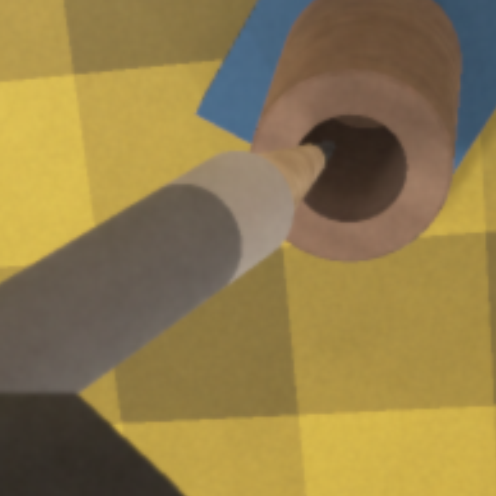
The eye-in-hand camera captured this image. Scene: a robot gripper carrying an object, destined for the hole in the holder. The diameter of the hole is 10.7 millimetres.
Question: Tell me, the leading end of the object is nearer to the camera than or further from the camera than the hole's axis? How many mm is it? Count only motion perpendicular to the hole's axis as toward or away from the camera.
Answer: nearer, 2 mm
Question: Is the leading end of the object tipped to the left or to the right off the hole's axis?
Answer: right
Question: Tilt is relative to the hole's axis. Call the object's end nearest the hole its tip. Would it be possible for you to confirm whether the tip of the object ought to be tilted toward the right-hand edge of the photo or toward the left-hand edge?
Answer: It ought to be tilted toward the left-hand edge.
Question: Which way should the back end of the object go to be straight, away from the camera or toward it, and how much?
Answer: Away from the camera, 2.2 degrees.
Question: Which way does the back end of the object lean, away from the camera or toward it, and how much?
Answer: Toward the camera, 2.2 degrees.
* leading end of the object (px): (330, 146)
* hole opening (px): (349, 169)
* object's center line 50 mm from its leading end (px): (104, 295)
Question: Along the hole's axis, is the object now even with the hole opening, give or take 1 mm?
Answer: yes
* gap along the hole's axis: 0 mm
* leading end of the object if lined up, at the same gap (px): (349, 170)
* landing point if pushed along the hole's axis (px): (330, 145)
